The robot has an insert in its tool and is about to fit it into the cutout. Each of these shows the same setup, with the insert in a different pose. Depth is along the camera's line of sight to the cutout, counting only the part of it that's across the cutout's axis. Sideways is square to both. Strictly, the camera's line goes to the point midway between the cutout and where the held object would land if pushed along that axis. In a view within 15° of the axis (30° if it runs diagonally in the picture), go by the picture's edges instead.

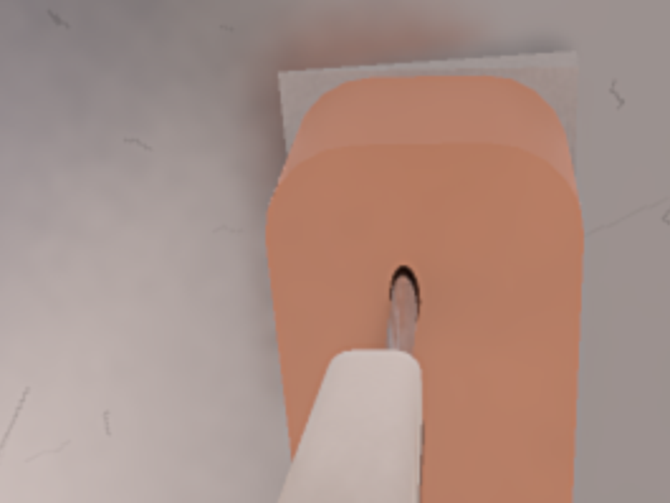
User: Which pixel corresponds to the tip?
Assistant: [404, 307]

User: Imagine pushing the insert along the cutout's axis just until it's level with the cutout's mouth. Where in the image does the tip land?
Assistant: [405, 298]

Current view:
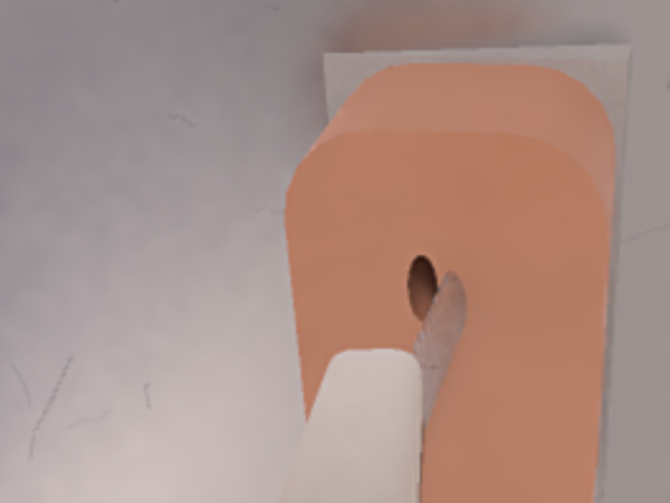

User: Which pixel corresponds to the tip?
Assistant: [453, 302]

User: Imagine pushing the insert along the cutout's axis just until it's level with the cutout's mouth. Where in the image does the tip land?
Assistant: [454, 301]

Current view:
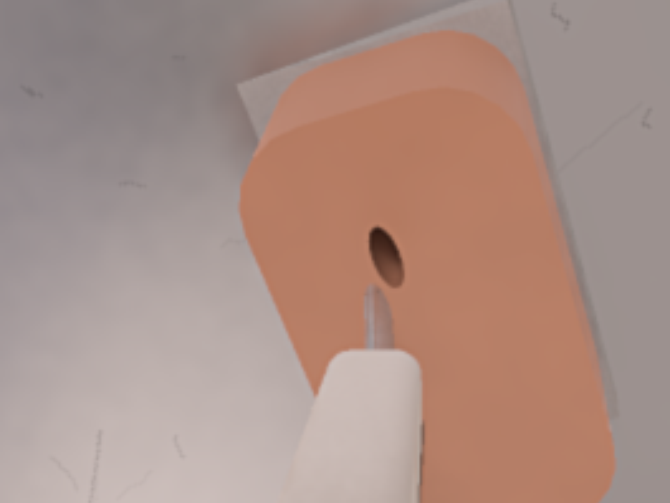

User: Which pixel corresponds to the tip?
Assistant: [378, 314]

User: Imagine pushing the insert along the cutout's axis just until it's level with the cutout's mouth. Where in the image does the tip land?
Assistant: [385, 272]

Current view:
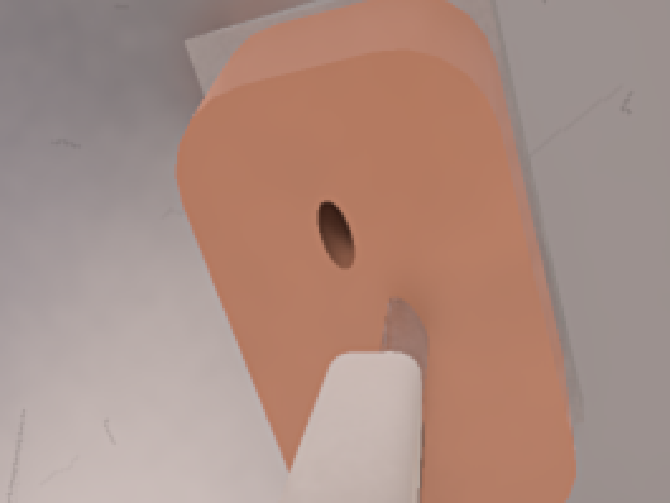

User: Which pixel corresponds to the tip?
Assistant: [409, 324]

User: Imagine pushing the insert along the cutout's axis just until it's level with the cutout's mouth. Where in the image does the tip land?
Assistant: [409, 319]

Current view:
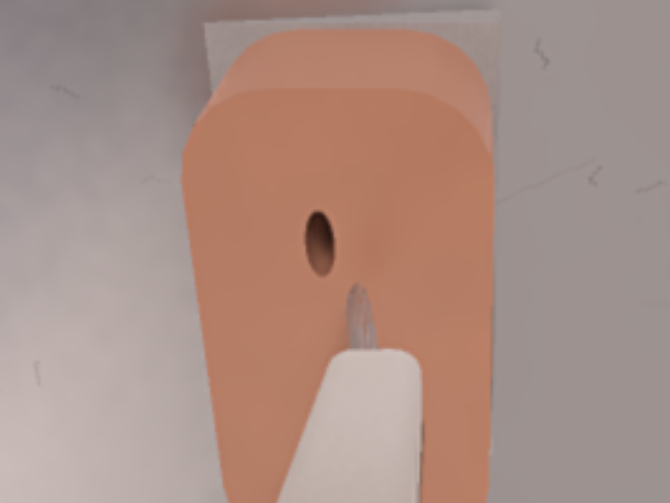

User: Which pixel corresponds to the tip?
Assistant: [358, 314]

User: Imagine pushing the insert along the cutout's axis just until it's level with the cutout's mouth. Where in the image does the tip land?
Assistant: [363, 284]

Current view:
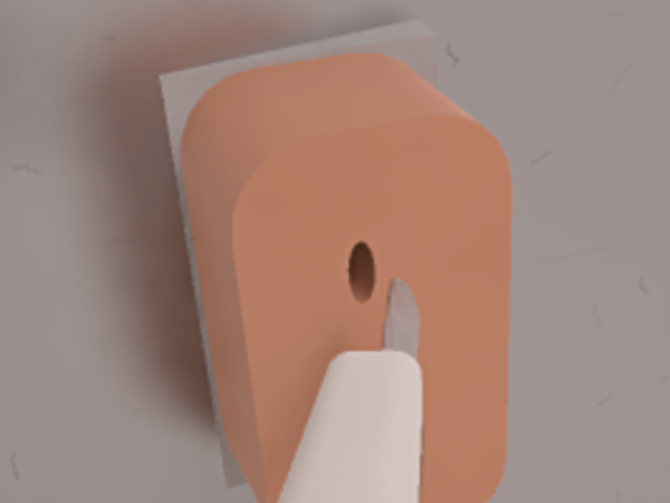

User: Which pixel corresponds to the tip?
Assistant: [404, 307]

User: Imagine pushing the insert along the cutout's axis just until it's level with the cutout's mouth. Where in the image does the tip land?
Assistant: [365, 260]

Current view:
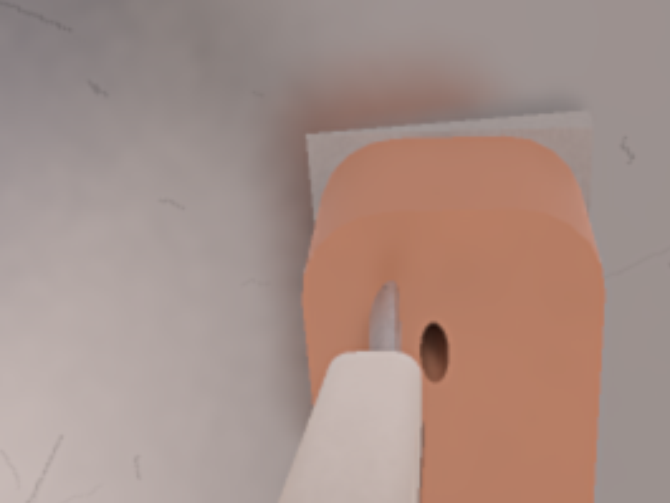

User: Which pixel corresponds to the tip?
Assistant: [383, 310]

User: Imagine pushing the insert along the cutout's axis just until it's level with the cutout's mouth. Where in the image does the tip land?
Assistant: [385, 292]

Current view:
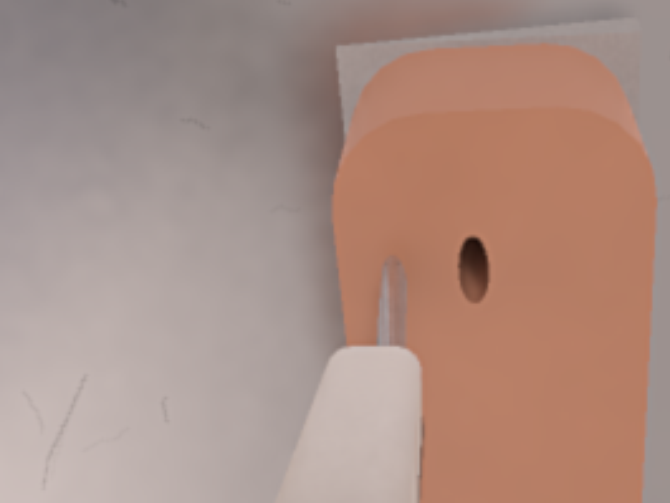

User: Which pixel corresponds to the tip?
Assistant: [394, 285]

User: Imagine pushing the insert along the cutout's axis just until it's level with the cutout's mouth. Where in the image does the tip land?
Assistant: [395, 277]
